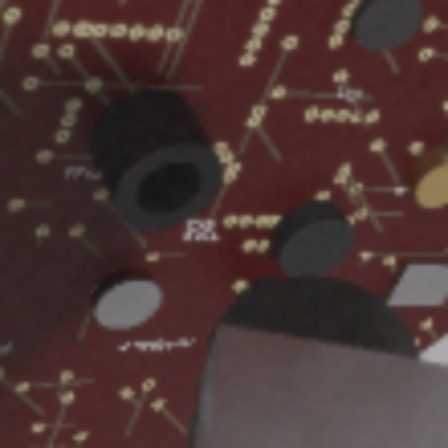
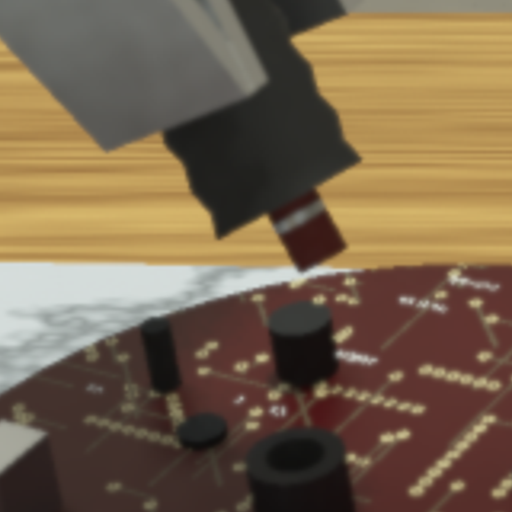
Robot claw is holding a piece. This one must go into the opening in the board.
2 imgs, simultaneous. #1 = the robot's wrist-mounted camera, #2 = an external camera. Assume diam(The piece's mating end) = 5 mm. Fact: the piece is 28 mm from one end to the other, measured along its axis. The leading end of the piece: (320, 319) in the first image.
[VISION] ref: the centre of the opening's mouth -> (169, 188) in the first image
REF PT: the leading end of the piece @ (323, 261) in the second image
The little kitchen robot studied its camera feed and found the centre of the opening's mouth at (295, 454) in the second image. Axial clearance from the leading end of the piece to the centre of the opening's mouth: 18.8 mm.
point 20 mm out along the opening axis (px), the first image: (262, 371)
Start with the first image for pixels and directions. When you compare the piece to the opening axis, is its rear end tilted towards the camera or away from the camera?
towards
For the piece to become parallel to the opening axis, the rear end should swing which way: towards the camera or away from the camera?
away
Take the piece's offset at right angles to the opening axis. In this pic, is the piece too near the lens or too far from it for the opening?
Too near
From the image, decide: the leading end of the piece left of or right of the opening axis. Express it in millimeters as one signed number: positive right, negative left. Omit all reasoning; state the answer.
+5.4
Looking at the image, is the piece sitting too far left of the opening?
No
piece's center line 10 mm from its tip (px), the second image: (269, 161)
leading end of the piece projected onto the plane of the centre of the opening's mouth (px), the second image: (353, 440)
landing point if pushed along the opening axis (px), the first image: (227, 150)
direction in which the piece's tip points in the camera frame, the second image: [0.48, 0.88, 0.00]
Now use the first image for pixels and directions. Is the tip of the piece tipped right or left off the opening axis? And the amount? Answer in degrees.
right, 19°
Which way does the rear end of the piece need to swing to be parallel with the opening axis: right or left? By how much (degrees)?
right, 19°
